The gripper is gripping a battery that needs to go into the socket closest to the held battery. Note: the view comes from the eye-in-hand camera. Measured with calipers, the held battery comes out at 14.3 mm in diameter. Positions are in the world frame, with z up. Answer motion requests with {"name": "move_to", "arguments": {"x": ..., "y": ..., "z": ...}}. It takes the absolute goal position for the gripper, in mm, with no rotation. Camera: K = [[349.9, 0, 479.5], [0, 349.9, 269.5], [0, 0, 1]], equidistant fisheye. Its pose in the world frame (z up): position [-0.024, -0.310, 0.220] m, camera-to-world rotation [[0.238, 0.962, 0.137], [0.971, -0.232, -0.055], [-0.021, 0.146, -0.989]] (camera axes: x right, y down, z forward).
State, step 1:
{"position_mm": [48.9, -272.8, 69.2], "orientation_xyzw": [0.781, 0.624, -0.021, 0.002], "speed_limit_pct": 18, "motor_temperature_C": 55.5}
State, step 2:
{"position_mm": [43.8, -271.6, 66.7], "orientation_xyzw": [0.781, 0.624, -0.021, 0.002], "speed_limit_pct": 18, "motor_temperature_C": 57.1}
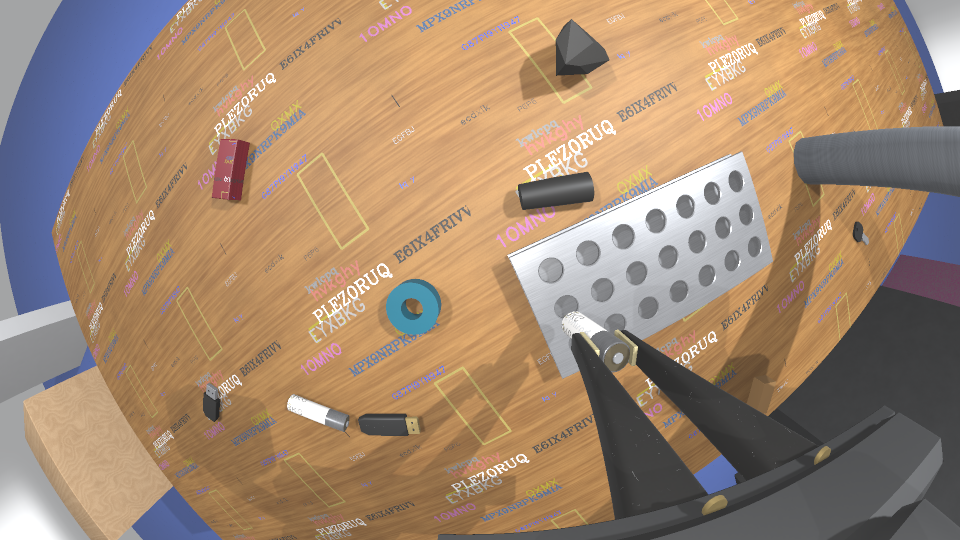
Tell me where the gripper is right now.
[43.8, -271.6, 66.7]

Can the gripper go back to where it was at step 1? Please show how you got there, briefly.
Now at [43.8, -271.6, 66.7]
Move by [5.1, -1.2, 2.5]
x: 43.8 + 5.1 = 48.9
y: -271.6 - 1.2 = -272.8
z: 66.7 + 2.5 = 69.2
Final answer: {"name": "move_to", "arguments": {"x": 48.9, "y": -272.8, "z": 69.2}}
